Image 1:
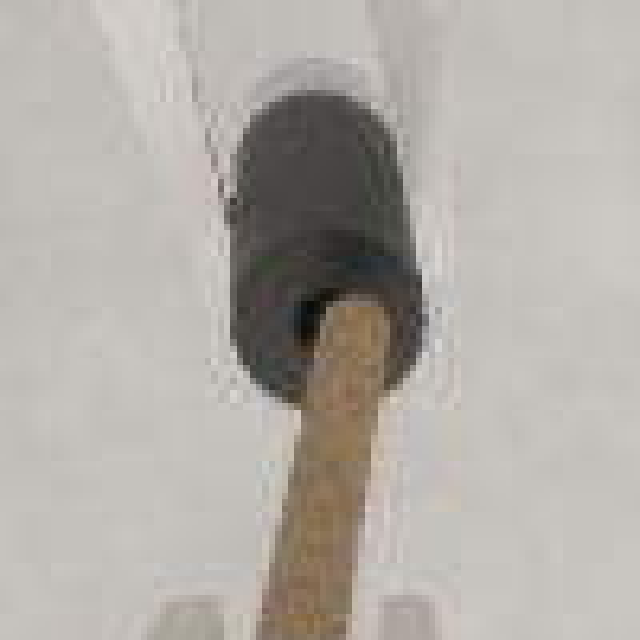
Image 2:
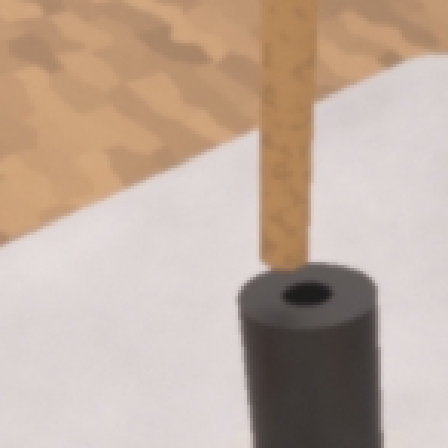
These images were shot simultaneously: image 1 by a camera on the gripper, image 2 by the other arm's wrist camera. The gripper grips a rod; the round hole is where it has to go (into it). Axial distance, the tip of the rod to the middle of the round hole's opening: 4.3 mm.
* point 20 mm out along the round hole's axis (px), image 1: x=337, y=439
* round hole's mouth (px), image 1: x=328, y=322
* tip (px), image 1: x=355, y=329

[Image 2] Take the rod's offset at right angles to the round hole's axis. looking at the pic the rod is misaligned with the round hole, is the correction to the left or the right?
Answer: to the right

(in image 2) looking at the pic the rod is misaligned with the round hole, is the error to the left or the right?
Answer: to the left
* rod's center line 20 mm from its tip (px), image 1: x=334, y=448
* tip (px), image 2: x=283, y=257
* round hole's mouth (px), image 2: x=307, y=294
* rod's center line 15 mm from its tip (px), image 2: x=287, y=104
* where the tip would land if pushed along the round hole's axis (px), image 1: x=353, y=306

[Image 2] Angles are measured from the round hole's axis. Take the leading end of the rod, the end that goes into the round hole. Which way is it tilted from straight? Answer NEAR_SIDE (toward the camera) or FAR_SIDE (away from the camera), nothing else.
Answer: FAR_SIDE

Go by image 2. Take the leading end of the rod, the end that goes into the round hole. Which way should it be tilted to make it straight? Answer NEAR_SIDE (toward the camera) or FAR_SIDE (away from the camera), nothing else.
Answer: NEAR_SIDE

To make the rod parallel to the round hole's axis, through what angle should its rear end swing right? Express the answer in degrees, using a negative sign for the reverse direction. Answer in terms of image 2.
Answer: -5
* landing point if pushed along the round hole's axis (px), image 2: x=287, y=298
